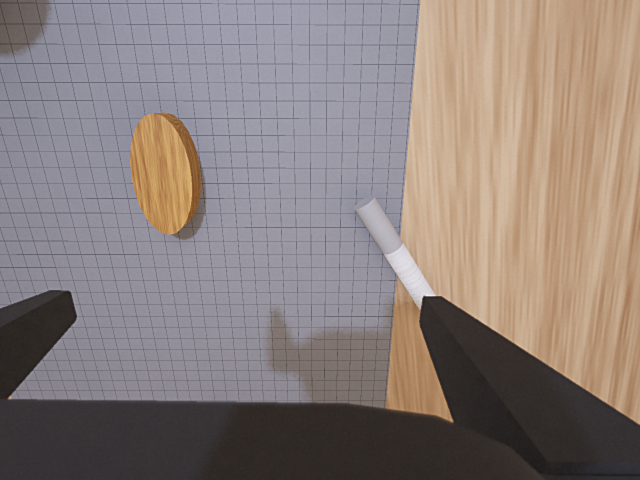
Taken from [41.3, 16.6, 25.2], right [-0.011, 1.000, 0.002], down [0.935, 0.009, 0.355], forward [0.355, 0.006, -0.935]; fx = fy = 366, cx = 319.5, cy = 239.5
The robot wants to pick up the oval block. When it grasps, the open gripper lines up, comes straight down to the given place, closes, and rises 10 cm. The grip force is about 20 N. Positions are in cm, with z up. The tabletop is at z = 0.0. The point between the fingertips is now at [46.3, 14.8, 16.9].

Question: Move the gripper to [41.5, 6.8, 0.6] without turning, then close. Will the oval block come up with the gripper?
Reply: No.

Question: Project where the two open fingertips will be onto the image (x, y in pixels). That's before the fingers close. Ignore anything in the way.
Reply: [91, 102] and [234, 104]

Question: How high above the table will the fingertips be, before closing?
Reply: 0.6 cm

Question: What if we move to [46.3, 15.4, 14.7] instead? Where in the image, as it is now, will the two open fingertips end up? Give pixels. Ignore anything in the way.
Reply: [136, 267] and [420, 271]

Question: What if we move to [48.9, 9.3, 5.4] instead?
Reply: [112, 238] and [268, 241]

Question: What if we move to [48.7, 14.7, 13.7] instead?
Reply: [142, 316] and [388, 320]

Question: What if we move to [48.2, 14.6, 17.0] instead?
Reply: [80, 365] and [406, 369]
